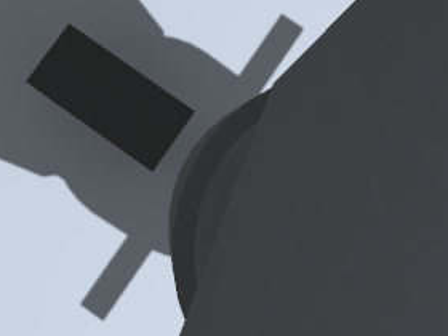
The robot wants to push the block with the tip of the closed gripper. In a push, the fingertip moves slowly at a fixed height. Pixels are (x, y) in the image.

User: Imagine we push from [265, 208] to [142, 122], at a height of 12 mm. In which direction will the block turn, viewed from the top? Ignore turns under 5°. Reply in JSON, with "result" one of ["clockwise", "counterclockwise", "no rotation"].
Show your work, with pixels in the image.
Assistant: In the image, it goes mostly left.
The center of mass is at [113, 101].
The push's line passes through the center of mass.
Pushing left, through the center of mass, slides it with almost no turn.
Answer: {"result": "no rotation"}
